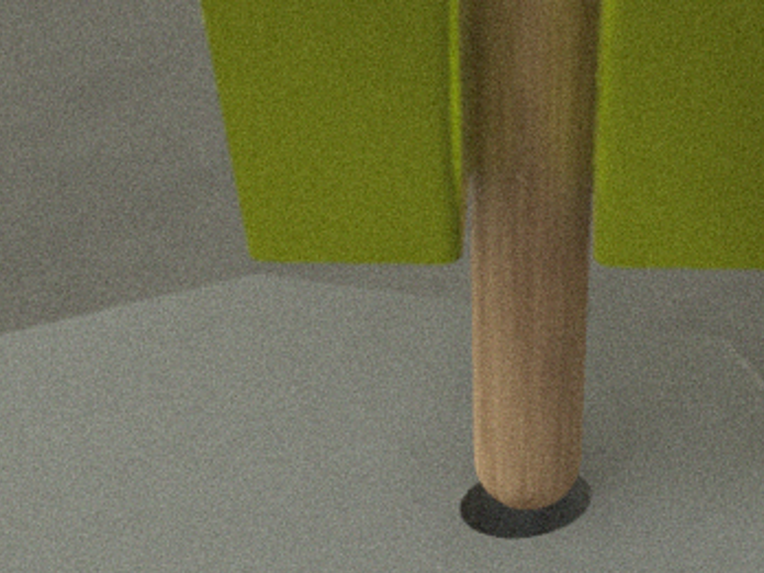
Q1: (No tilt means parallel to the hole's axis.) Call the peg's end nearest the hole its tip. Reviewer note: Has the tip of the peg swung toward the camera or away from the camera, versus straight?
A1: The tip has swung 8° away from the camera.
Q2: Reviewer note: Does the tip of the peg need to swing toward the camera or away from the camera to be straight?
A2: The tip needs to swing 8° toward the camera.
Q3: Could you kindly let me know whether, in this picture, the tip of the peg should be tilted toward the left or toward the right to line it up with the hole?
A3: The tip should be tilted toward the right.
